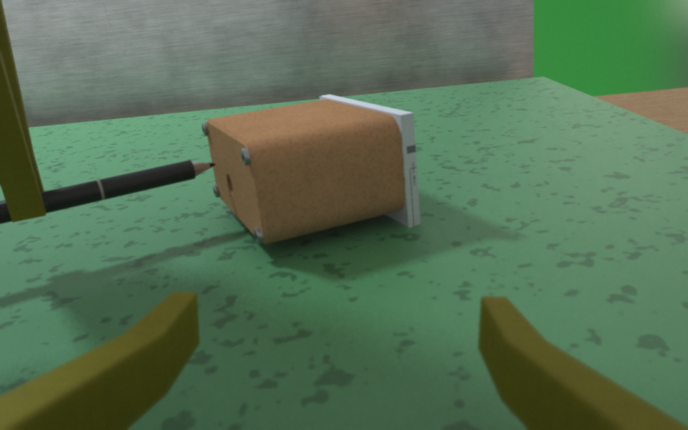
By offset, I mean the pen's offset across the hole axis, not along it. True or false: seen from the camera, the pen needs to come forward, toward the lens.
True

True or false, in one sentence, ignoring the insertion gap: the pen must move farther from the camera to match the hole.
False, it must not move farther from the camera.

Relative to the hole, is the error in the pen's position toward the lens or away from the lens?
Away from the lens

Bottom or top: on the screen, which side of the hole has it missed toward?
top

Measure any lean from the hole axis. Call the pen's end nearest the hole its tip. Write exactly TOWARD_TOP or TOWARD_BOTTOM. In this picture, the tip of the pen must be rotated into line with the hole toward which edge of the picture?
TOWARD_BOTTOM

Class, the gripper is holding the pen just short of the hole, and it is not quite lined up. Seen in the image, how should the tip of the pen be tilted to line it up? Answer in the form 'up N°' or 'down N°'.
down 2°

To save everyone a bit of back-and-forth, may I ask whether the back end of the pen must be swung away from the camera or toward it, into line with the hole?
Away
